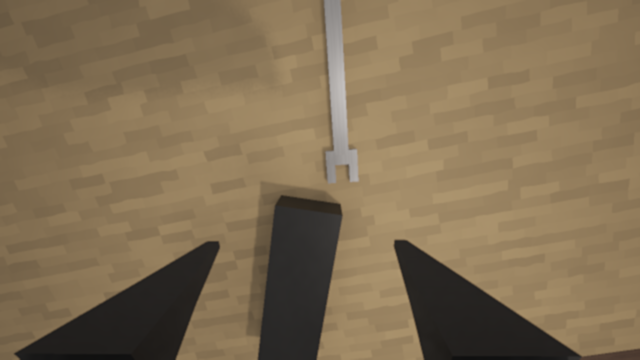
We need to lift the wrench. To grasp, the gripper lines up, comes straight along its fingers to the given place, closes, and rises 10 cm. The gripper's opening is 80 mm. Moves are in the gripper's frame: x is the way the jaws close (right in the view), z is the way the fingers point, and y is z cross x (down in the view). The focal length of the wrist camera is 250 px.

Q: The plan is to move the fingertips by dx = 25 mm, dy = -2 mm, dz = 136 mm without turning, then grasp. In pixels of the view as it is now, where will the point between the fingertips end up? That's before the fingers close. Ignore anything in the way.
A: (342, 140)

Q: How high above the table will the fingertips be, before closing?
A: 11 mm

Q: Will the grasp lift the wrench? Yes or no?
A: No

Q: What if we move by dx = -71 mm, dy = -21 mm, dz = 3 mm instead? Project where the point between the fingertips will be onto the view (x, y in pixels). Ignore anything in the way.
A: (141, 201)

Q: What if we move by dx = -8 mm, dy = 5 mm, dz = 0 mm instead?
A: (288, 251)
